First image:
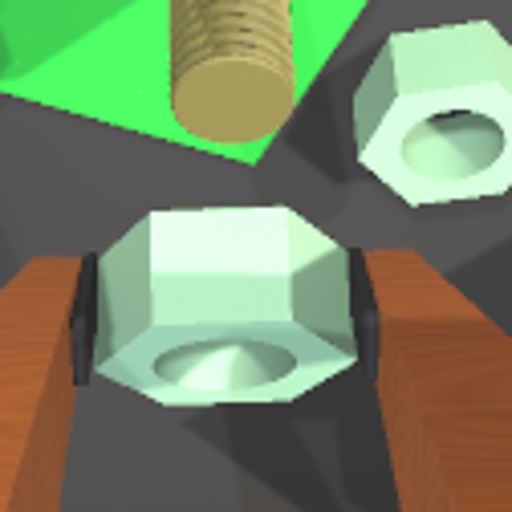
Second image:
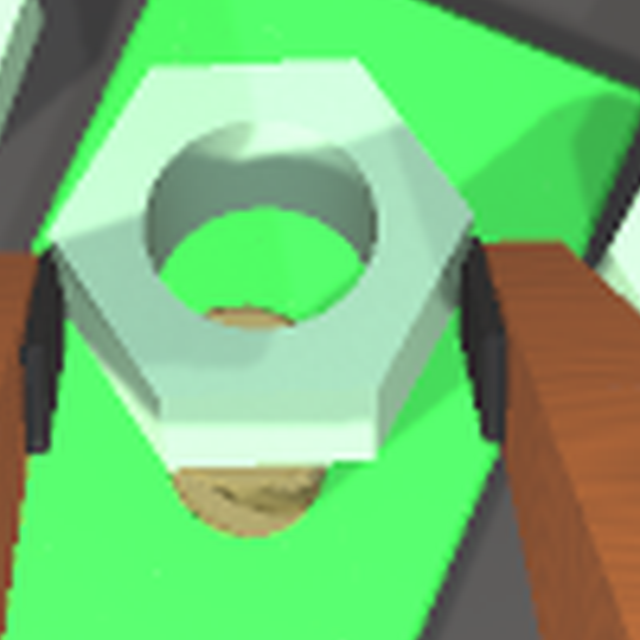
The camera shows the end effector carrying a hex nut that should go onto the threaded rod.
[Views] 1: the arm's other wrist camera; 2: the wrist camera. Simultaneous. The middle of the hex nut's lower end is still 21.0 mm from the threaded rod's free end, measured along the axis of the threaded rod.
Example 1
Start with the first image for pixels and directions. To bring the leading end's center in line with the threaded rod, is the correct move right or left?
right
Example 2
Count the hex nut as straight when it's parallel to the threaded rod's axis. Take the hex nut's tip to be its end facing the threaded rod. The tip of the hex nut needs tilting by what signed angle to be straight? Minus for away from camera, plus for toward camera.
-14°
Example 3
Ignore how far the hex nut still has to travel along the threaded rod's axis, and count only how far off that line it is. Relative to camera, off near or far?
Far
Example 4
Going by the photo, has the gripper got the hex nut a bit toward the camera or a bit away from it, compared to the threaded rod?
A bit away from the camera, 4 mm.
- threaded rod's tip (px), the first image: (232, 103)
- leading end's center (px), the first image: (221, 255)
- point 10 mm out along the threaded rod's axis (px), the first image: (235, 164)
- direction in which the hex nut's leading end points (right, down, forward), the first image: [-0.02, -0.92, 0.39]
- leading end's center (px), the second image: (263, 306)
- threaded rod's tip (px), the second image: (242, 396)
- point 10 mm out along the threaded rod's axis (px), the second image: (240, 377)
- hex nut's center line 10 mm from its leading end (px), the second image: (261, 246)
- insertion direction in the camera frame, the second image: [0.03, 0.18, 0.98]
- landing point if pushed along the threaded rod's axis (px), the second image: (264, 353)
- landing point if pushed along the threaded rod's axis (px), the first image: (217, 124)
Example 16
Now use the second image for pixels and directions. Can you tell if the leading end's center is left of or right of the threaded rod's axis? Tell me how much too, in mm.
2 mm right
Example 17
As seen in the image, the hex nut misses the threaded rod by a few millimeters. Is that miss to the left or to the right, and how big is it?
To the right, 2 mm
